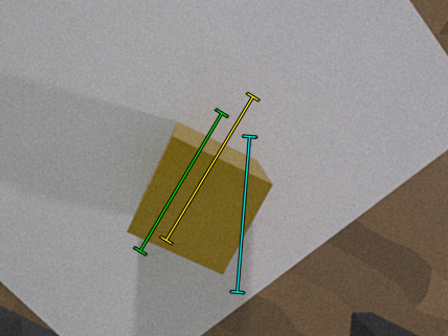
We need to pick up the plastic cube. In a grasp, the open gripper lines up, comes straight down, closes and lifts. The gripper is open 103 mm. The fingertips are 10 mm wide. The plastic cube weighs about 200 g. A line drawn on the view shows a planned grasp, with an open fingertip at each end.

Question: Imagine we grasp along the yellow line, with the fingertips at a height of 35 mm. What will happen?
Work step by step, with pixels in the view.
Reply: Open fingertips: (166, 240) and (252, 96)
Way in: clear.
The fingers overlap it by 26 mm from their tips.
Width at the pads: 60 mm
Once gripped, the pads press on it head-on.
Weight: about 200 g
Center of mass: (198, 192), 3 mm horizontally from the middle of where it's gripped
The pads can hold that.
Answer: It's held firmly, and lifts cleanly.
